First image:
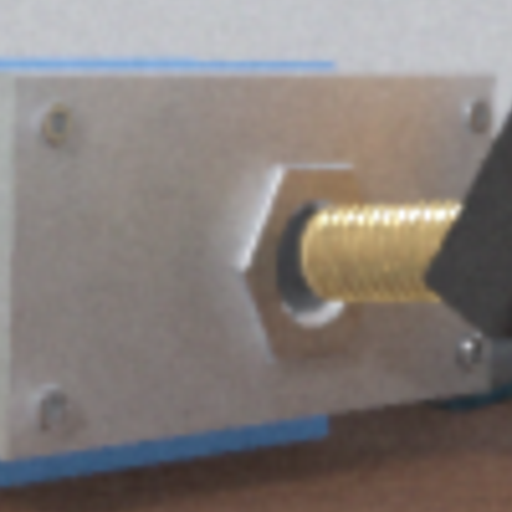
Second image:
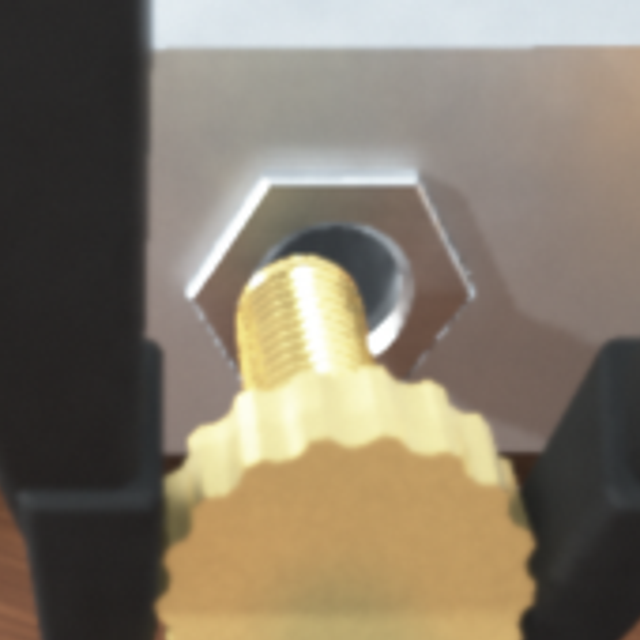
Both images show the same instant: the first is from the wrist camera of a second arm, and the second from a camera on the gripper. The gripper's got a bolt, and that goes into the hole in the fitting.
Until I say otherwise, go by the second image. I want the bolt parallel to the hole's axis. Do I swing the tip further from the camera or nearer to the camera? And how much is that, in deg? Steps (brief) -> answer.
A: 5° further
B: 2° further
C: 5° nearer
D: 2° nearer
If it were straight, the bolt would be seen about 33° from end-on
It's seen about 28° from end-on
Its back end leans 33 - 28 = 5° nearer to the camera, so its tip points further from the camera
So: C
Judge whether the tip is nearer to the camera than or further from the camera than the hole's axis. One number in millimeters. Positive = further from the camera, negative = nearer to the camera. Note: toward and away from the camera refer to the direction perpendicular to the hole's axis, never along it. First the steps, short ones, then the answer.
The second image: tip at (298, 313), hole at (331, 297)
The first image: tip at (330, 255), hole at (316, 262)
Let g be the gap along the axis, d the offset away from the second image's camera, and s the offset to the right in the second image
s ≈ -3.2 mm
In the second image it looks 1.0 mm out along the axis: 0.54 g + 0.84 d + 0.01 s = 1.0
In the first image it looks 1.6 mm out along the axis: 0.78 g + 0.18 d + 0.6 s = 1.6
Solving: g = 5.0 mm, d = -2.0 mm
So: -2.0
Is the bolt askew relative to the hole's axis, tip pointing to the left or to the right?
Left
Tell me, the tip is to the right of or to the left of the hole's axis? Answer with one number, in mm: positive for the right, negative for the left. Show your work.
Tip at (298, 313), hole at (331, 297)
Gap along the axis ≈ 5.0 mm
Pushed straight in, it lands at (295, 283)
Its miss has a component of 33.9 px to the left
Scale that way ≈ 10.54 px/mm
Offset = 33.9 / 10.54 = 3.2 mm
So: -3.2
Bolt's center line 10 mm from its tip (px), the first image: (396, 253)
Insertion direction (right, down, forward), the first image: [-0.73, -0.02, 0.68]
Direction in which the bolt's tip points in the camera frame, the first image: [-0.74, 0.07, 0.67]
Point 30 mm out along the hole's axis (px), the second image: (356, 492)
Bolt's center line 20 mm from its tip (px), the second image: (317, 425)
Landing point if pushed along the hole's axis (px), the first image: (298, 252)
